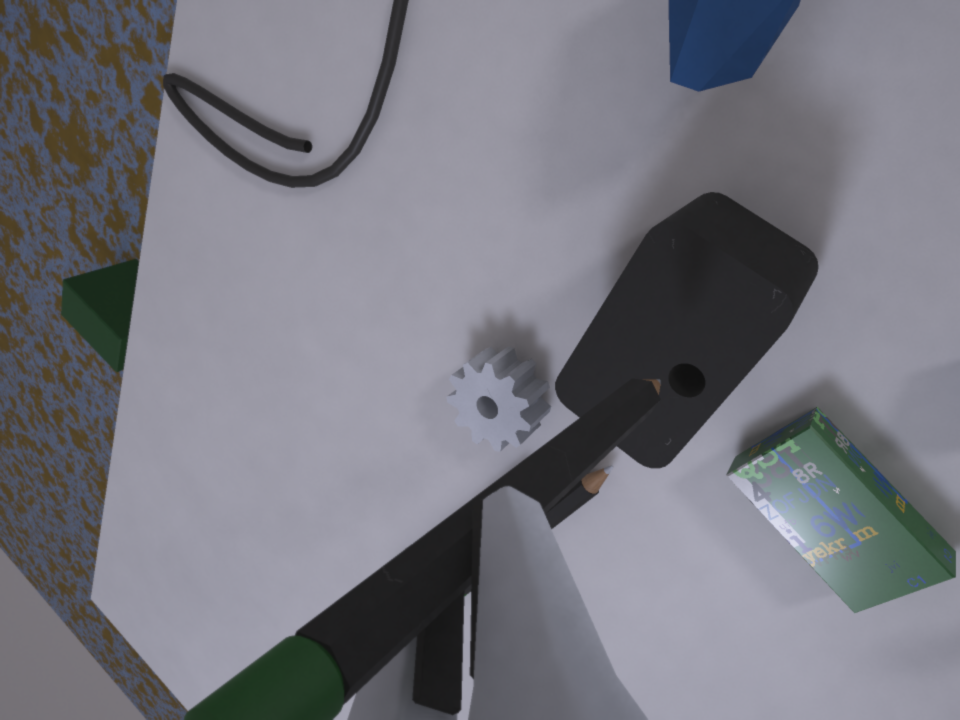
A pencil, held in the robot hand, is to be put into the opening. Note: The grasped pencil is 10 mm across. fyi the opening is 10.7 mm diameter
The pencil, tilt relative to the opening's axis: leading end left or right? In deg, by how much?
0 degrees

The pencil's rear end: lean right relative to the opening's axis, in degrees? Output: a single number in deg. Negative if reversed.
0

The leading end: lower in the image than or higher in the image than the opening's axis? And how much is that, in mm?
Higher, 6.3 mm

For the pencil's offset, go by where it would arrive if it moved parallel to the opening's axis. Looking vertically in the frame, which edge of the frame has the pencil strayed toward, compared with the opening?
The top edge

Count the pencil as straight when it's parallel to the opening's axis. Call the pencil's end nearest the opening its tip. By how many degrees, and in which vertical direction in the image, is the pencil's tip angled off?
9° down

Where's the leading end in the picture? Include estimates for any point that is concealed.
(658, 381)

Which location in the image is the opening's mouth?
(686, 380)

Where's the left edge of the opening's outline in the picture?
(668, 375)

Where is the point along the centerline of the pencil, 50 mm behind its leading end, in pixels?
(585, 443)

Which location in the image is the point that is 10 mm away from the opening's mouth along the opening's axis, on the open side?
(675, 395)

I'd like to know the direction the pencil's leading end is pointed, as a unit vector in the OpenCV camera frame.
[0.52, -0.24, 0.82]

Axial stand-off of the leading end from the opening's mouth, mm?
16.5 mm

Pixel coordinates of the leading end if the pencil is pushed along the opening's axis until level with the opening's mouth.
(678, 358)
